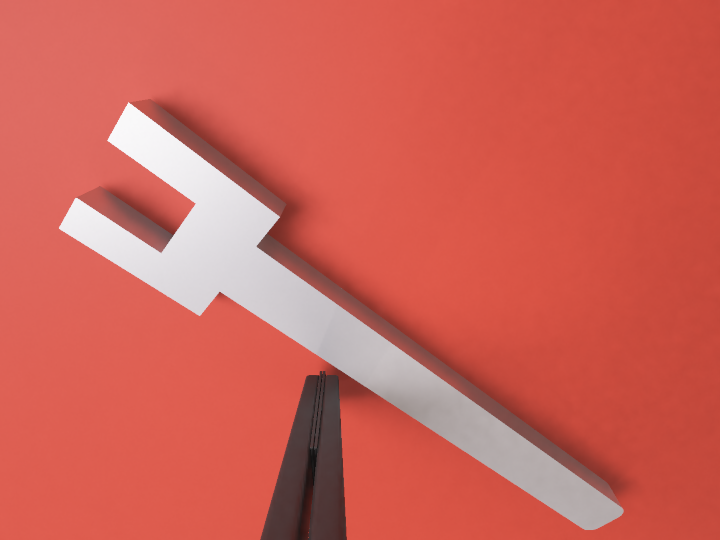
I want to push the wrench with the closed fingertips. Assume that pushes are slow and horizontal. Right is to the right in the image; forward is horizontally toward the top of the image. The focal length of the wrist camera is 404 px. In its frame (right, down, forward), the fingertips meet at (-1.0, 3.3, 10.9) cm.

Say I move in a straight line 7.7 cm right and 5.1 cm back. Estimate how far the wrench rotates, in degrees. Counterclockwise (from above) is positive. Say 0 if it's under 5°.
0

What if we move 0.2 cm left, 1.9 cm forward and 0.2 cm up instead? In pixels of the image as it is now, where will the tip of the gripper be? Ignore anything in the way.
(312, 339)
